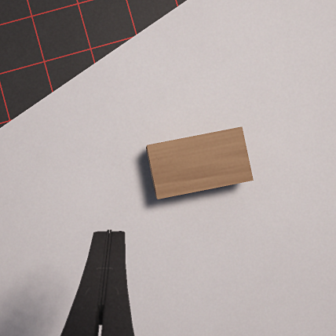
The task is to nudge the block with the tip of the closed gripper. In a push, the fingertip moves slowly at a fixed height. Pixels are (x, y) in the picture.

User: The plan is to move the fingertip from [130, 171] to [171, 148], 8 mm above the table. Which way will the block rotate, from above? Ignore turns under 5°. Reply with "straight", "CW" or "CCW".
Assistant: CW
